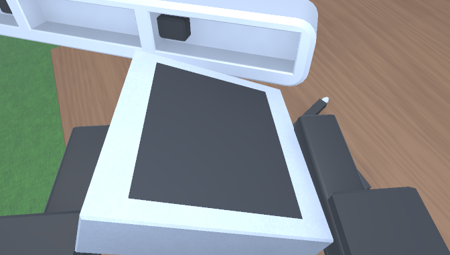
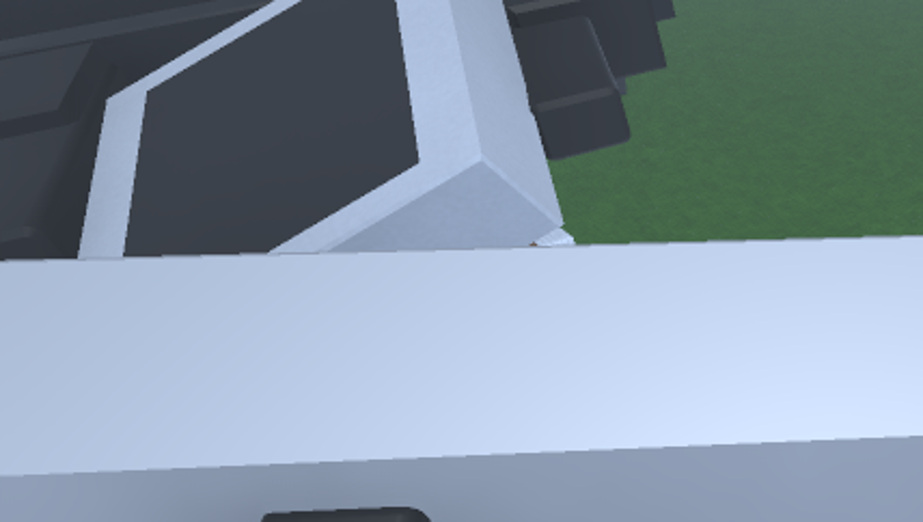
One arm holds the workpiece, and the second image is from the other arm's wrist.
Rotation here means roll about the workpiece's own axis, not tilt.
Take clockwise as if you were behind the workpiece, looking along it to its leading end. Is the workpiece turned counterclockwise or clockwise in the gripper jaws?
Clockwise
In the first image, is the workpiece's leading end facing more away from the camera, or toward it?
Away
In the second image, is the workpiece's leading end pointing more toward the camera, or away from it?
Toward
